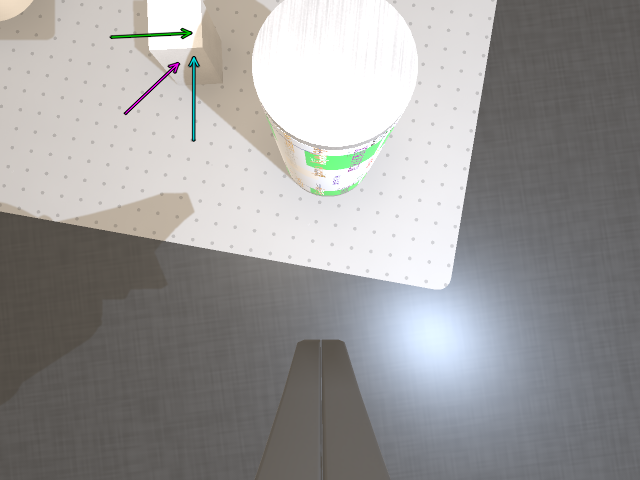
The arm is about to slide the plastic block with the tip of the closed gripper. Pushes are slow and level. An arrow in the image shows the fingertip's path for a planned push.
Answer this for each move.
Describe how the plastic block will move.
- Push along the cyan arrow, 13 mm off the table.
It slides along with almost no turn.
